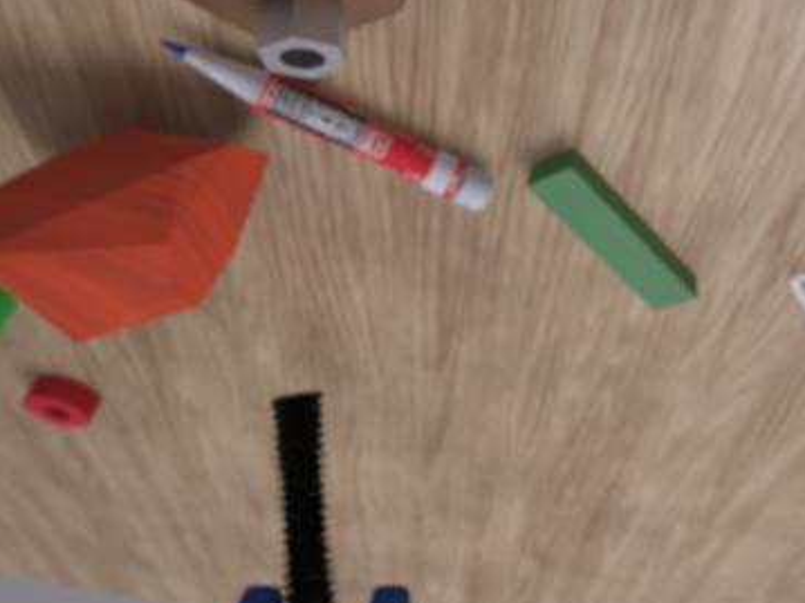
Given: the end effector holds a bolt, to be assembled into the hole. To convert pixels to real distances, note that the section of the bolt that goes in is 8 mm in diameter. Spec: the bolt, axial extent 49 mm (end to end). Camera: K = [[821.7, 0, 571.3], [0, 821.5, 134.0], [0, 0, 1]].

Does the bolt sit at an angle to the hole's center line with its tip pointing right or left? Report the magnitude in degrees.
Left, 6 degrees

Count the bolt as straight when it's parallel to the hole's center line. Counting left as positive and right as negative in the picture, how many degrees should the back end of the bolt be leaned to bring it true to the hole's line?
6°

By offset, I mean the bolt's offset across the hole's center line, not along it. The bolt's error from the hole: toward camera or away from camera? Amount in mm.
Toward camera, 3.2 mm.

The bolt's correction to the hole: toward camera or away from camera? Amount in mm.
Away from camera, 3.2 mm.

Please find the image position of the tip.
(297, 395)

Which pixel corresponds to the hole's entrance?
(302, 59)

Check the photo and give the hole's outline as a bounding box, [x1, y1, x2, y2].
[278, 48, 326, 69]

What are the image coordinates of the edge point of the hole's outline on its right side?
(326, 60)

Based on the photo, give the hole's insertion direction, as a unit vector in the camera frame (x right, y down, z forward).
[-0.08, -0.92, 0.37]

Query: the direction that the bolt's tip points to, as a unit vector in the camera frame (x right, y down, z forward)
[-0.18, -0.91, 0.36]

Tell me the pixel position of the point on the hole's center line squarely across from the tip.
(287, 398)

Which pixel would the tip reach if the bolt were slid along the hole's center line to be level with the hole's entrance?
(310, 51)
